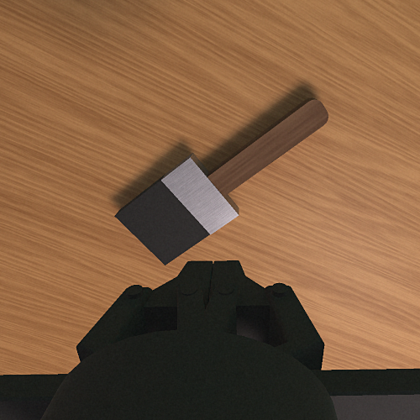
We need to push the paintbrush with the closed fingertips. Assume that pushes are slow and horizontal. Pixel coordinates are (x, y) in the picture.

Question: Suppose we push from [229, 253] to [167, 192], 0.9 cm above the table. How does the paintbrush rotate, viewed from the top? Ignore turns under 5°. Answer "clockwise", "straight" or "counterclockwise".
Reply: clockwise
